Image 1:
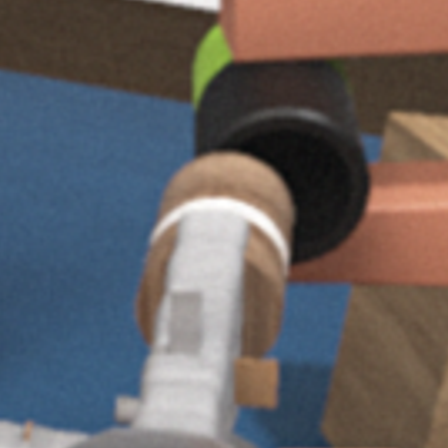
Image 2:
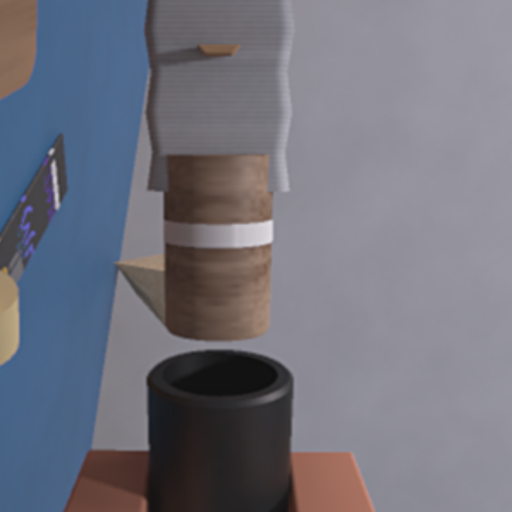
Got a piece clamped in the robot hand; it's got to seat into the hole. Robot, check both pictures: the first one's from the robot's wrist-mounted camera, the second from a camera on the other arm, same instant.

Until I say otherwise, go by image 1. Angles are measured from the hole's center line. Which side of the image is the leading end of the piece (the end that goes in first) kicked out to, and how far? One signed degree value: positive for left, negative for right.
-6°
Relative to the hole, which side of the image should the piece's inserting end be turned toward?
Left
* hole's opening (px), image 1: (282, 191)
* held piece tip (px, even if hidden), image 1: (226, 210)
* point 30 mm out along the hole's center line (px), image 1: (310, 409)
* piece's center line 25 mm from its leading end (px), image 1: (194, 391)
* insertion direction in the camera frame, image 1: [0.06, -0.49, 0.87]
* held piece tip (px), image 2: (217, 329)
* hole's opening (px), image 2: (220, 373)
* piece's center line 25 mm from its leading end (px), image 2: (218, 32)
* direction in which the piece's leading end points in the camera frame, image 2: [0.00, 0.95, 0.30]
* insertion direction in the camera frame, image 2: [0.00, 0.92, 0.40]
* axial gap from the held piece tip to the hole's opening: 2.6 mm
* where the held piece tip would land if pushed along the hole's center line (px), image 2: (216, 356)
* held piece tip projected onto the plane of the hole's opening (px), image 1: (225, 195)
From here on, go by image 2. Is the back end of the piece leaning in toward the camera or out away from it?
away
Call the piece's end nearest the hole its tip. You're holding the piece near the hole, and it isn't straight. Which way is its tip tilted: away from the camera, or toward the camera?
toward
